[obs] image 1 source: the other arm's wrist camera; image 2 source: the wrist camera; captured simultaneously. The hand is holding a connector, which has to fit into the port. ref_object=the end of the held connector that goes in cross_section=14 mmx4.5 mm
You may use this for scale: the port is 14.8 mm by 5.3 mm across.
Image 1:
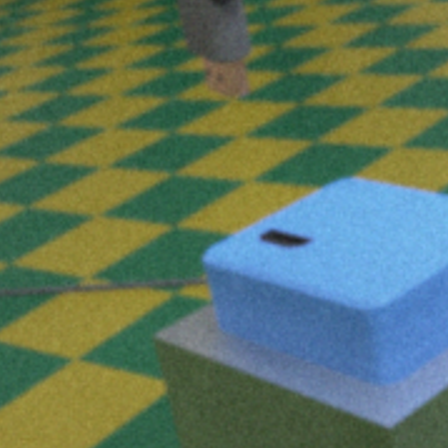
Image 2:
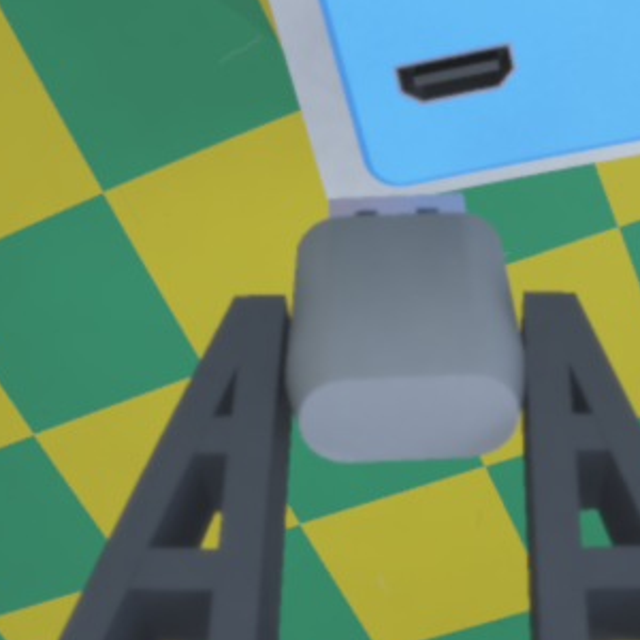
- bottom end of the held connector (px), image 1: (227, 90)
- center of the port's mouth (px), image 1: (283, 239)
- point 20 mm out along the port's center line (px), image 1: (265, 156)
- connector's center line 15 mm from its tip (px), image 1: (214, 25)
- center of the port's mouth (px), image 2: (456, 75)
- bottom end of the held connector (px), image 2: (396, 213)
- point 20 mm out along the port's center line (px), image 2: (457, 133)
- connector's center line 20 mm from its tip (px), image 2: (402, 309)
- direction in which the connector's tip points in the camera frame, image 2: [-0.06, -0.57, 0.82]
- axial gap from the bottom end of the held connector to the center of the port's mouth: 3.54 cm
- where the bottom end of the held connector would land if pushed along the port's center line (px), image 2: (406, 95)
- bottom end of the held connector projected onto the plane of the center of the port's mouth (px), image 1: (259, 236)
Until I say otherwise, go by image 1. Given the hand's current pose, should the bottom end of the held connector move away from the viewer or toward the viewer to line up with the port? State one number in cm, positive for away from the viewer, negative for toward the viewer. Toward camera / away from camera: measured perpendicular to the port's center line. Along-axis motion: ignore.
-0.49
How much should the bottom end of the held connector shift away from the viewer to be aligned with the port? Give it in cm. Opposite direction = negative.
-0.49
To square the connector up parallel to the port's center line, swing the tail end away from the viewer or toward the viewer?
away
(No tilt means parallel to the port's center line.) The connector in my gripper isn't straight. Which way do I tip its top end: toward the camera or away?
Away from the camera.
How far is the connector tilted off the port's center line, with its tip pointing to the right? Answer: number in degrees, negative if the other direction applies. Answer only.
-1
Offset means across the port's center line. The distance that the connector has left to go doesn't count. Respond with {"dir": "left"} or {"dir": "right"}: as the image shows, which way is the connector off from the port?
{"dir": "left"}
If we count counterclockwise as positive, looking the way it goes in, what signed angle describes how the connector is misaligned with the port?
-12°
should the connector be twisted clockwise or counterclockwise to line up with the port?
counterclockwise
